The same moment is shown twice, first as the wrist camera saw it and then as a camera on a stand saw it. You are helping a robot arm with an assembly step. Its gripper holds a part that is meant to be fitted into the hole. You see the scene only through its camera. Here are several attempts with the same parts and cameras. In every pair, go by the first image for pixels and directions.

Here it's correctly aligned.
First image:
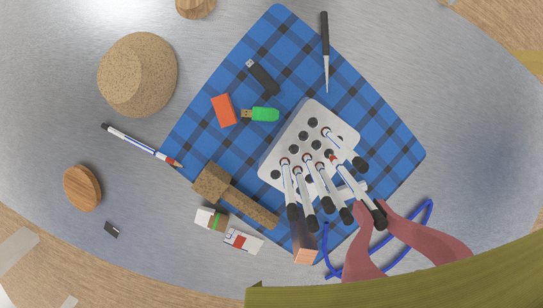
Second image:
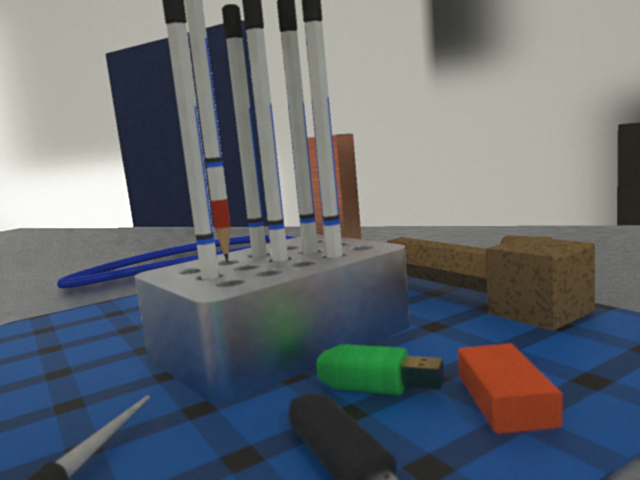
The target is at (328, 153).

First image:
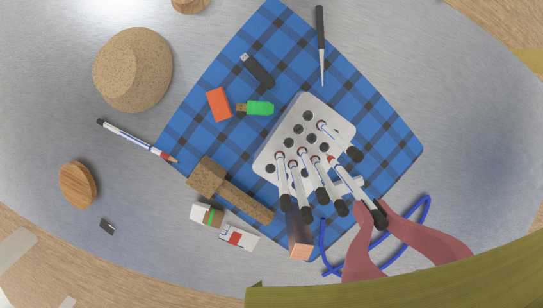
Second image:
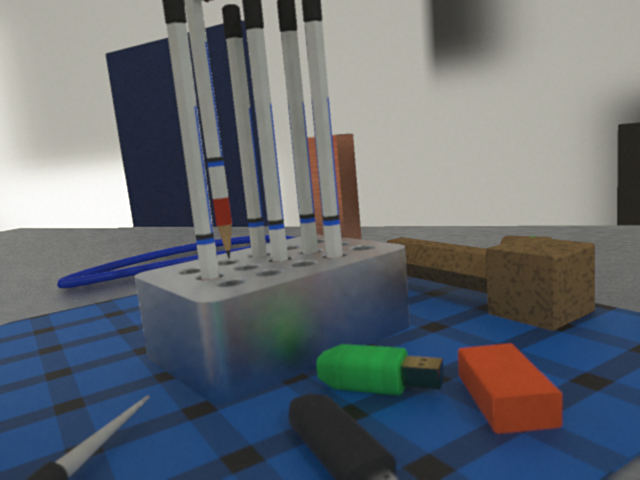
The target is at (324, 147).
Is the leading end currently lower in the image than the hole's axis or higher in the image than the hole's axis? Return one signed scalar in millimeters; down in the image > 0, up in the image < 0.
6.7
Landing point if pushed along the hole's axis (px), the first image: (326, 154)

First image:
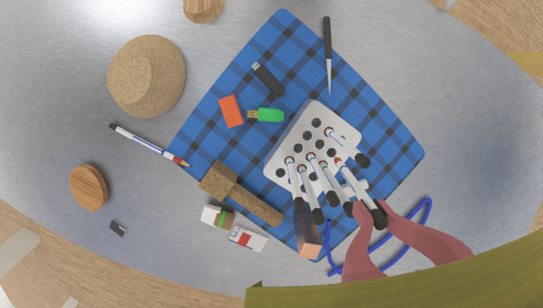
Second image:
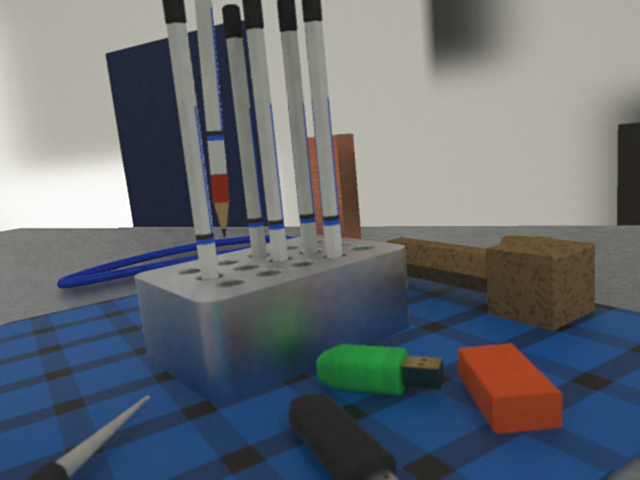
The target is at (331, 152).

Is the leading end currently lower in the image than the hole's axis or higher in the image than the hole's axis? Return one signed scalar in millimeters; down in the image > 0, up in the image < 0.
0.4
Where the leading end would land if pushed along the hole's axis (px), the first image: (331, 153)

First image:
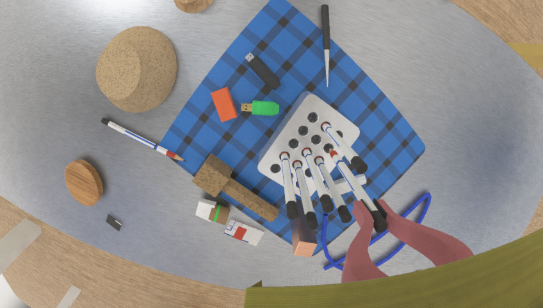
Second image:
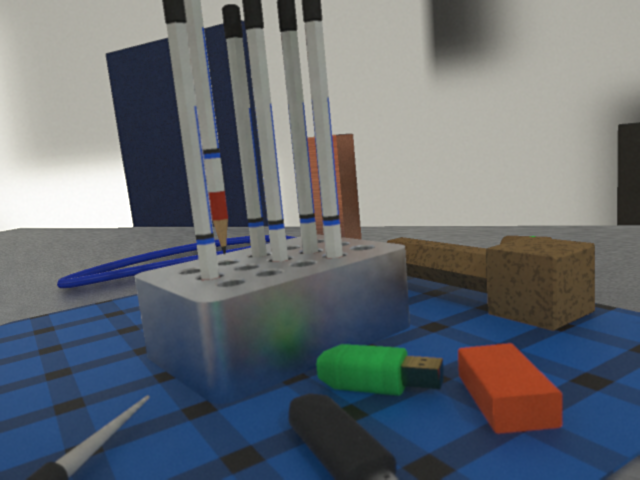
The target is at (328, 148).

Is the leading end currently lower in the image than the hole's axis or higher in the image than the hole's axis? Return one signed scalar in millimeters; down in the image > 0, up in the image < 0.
-1.2
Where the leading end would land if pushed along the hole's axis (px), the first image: (328, 147)

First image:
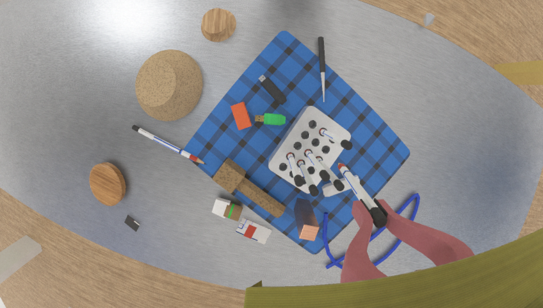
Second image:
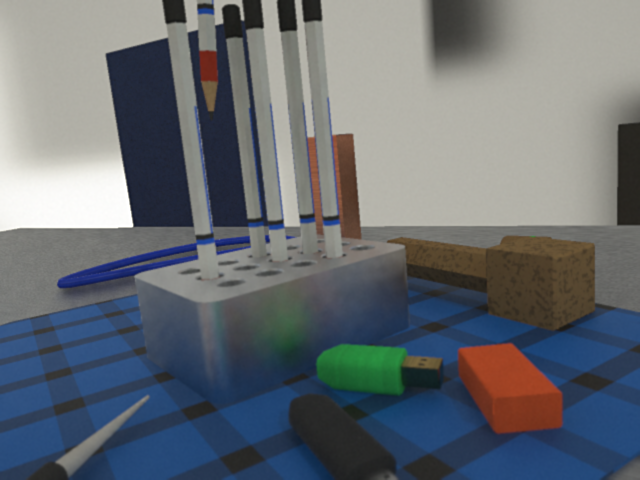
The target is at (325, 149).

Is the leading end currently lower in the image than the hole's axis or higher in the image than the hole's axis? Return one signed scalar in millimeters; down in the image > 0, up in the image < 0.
2.8
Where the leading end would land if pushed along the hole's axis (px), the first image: (326, 152)
